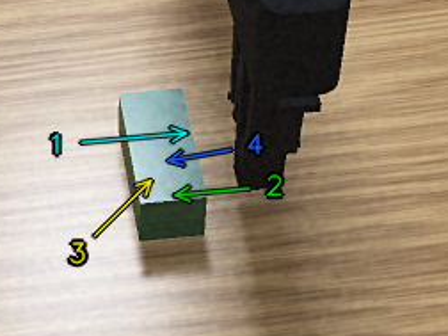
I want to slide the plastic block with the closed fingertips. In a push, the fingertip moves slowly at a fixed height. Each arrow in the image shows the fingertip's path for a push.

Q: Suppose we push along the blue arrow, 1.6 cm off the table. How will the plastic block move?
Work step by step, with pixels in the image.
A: The push goes from [231, 149] to [168, 160].
In the image, it goes mostly left.
The center of mass is at [160, 163].
The push's line passes through the center of mass.
Pushing left, through the center of mass, slides it with almost no turn.
Answer: It slides along with almost no turn.
